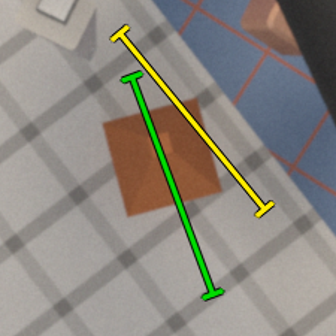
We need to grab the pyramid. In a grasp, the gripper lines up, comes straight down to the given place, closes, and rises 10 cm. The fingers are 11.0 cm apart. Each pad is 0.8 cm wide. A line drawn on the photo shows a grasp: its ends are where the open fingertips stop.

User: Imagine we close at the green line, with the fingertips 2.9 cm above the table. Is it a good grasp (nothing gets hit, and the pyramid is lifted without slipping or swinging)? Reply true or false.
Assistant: true
